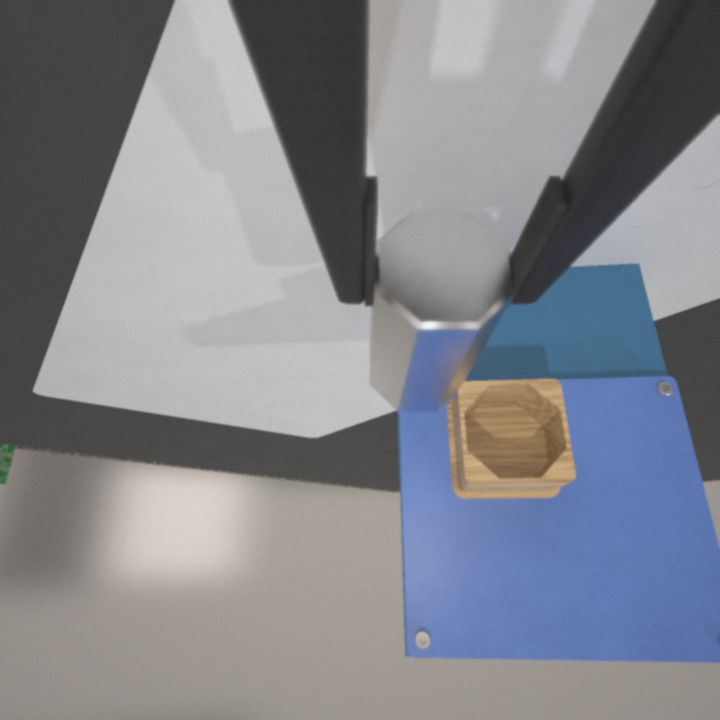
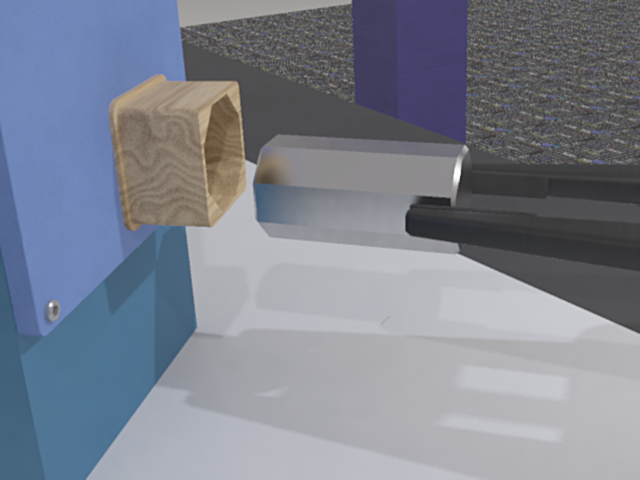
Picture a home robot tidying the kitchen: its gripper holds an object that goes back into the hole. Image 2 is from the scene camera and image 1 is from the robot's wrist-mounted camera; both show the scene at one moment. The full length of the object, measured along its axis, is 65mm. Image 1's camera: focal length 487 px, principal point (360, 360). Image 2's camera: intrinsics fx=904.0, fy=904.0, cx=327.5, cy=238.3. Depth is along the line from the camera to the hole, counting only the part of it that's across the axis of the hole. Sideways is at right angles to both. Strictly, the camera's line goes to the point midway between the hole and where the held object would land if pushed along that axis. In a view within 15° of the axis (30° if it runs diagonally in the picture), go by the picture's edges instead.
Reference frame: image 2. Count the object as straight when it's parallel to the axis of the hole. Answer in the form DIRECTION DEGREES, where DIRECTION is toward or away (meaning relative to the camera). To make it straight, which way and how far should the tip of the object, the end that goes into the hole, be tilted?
toward 4.8
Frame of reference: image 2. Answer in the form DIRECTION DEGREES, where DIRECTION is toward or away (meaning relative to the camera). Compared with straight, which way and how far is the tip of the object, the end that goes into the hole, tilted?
away 4.8
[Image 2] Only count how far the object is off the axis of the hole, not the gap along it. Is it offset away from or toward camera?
Away
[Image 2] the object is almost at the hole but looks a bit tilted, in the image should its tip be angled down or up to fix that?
its tip should be angled down.
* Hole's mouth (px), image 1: (514, 429)
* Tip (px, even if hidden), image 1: (414, 368)
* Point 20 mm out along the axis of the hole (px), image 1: (527, 413)
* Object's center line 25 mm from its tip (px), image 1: (423, 338)
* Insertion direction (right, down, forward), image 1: [0.09, 0.37, 0.92]
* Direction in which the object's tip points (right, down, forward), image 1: [0.00, 0.38, 0.92]
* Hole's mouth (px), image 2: (224, 152)
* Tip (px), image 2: (270, 185)
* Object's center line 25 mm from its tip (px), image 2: (341, 191)
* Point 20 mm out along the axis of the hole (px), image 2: (289, 154)
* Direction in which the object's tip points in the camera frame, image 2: [-0.95, -0.09, 0.30]
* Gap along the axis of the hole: 3 mm
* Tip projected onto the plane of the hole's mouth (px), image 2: (261, 185)
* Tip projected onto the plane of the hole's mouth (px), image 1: (414, 371)
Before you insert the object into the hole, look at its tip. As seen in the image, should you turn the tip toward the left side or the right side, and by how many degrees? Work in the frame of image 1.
The right side, 4.6 degrees
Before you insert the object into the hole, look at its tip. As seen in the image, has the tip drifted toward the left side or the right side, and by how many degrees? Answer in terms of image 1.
The left side, 4.6 degrees
